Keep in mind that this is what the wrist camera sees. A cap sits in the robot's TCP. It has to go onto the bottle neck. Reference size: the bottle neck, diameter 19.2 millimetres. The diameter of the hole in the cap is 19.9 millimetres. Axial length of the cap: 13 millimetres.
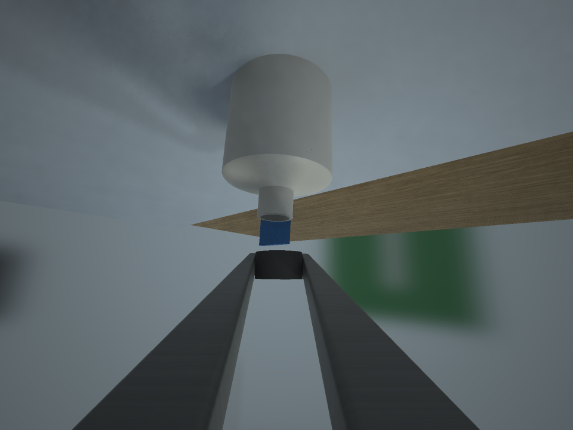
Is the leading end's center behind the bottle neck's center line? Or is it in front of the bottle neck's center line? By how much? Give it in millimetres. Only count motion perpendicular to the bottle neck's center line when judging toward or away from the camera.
Hard to tell from this view: probably between 5 mm in front and 6 mm behind. A closer look or another angle would help.
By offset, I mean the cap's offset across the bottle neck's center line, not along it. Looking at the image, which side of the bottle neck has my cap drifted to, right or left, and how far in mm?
Right, 3 mm
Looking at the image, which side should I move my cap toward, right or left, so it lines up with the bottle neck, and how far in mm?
Left, 3 mm
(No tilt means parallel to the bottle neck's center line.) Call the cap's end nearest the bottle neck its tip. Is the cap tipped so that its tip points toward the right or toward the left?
Its tip points toward the left.
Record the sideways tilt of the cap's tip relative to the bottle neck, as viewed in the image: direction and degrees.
Left, 2°
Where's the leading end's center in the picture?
(278, 252)
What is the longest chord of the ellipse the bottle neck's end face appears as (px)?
35 px
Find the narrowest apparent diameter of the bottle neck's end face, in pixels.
8 px
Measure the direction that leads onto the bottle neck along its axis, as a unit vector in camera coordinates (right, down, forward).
[0.05, -0.97, 0.24]
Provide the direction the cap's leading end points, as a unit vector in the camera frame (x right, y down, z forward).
[0.01, -0.97, 0.24]
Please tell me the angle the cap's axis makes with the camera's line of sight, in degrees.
85°
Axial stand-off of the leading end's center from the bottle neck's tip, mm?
18 mm
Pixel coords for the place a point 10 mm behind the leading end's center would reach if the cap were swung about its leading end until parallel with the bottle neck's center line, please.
(277, 272)
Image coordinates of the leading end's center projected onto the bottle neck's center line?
(272, 252)
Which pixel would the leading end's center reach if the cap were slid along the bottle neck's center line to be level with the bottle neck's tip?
(280, 217)
